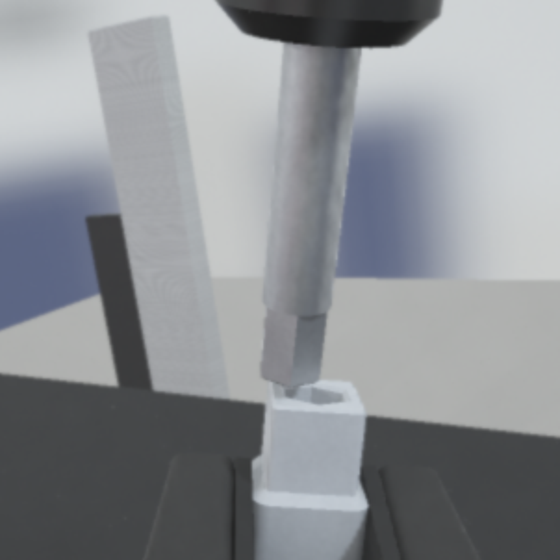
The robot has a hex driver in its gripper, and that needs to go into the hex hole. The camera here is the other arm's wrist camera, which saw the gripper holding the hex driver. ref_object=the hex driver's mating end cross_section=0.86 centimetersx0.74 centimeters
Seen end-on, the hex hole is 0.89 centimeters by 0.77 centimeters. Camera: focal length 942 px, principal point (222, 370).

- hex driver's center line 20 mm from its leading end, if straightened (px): (303, 217)
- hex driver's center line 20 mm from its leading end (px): (304, 223)

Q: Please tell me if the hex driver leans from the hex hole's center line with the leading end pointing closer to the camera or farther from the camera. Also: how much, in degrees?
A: 10 degrees farther

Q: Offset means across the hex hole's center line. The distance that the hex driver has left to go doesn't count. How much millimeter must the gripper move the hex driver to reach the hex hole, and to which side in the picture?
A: 4 mm to the right

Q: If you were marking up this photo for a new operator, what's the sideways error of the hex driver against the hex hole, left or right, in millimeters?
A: Left, 4 mm

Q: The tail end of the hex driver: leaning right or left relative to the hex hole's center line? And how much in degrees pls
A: 1 degree right

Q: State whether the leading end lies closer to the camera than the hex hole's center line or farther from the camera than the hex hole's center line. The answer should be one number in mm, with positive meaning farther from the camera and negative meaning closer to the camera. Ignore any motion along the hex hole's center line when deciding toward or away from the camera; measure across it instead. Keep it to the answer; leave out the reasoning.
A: -1

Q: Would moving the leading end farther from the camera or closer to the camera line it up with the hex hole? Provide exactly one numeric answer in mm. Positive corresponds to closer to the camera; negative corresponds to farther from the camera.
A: -1
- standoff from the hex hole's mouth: 2 mm
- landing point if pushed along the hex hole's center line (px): (287, 392)
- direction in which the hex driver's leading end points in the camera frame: [-0.06, 0.89, 0.45]
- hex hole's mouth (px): (315, 393)
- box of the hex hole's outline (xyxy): [284, 383, 346, 403]
